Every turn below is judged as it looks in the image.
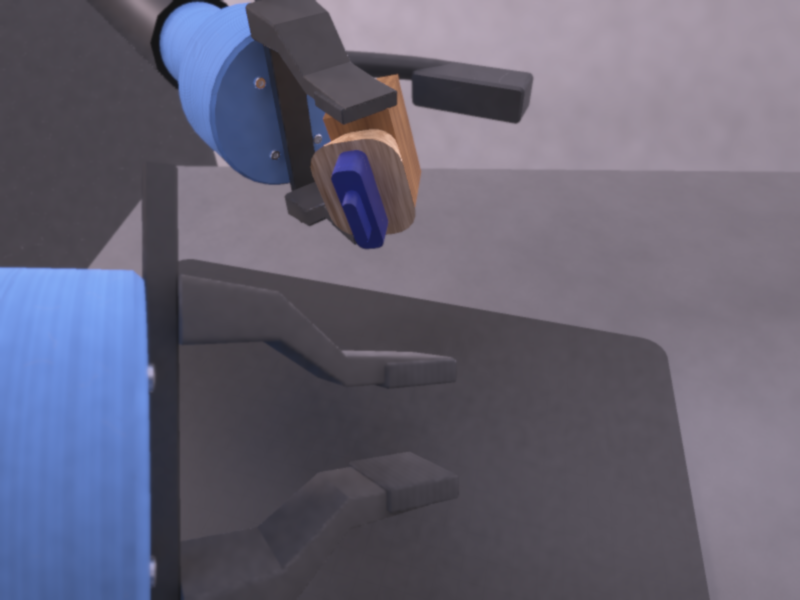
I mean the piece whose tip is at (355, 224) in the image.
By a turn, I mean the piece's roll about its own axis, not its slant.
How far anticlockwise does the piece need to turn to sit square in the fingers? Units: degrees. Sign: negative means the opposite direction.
-12.7
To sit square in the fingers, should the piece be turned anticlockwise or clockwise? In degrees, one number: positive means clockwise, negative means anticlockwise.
+12.7
